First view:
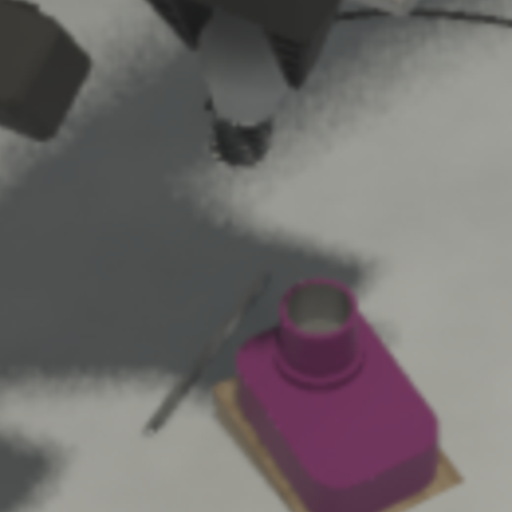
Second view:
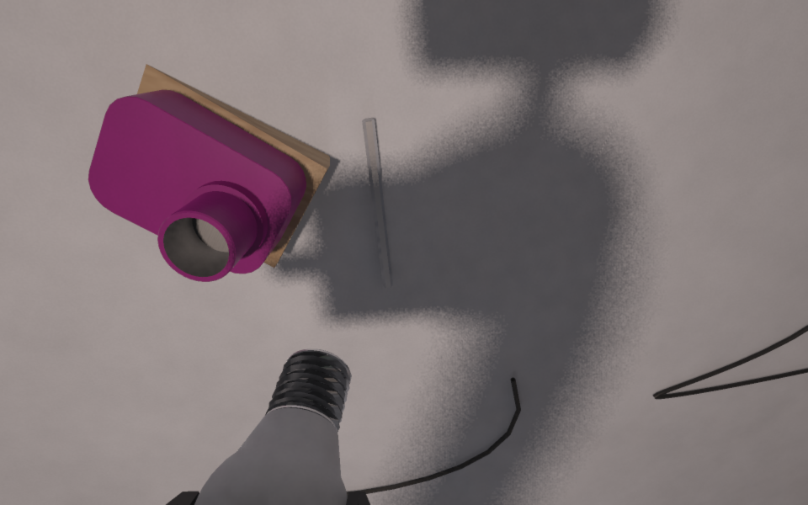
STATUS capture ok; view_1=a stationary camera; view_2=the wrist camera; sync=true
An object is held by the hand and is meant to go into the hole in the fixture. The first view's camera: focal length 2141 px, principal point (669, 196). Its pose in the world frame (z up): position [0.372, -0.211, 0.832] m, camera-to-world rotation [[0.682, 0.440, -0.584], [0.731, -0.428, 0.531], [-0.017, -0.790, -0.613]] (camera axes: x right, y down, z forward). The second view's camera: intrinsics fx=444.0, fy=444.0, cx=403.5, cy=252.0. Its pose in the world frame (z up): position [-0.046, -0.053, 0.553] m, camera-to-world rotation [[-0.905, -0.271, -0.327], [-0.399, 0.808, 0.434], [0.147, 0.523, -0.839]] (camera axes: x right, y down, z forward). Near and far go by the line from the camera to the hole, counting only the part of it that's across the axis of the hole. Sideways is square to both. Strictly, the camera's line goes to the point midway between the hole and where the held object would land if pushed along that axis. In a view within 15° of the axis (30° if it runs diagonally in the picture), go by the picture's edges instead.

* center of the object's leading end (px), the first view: (238, 150)
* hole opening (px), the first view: (319, 307)
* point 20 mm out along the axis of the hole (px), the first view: (318, 262)
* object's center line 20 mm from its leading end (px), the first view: (245, 96)
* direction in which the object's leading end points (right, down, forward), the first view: [-0.22, 0.75, 0.63]
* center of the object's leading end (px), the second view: (318, 370)
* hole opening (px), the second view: (196, 248)
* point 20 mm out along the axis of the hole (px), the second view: (157, 283)
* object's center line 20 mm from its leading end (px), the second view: (295, 444)
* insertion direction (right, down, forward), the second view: [0.04, -0.43, 0.90]
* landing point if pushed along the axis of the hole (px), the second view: (336, 315)
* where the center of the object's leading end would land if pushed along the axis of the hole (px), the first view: (241, 207)

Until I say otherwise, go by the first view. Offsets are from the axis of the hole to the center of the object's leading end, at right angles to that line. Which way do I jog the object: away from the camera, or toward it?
toward

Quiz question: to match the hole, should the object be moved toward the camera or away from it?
Toward it

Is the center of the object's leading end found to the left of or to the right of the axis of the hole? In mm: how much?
left, 20.7 mm

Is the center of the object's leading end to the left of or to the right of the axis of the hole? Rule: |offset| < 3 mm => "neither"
left

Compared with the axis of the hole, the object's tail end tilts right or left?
right

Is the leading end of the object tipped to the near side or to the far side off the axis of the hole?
near side

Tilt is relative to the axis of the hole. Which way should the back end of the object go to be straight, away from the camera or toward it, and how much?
Toward the camera, 7 degrees.

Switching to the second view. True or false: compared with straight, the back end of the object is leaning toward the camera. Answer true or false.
false
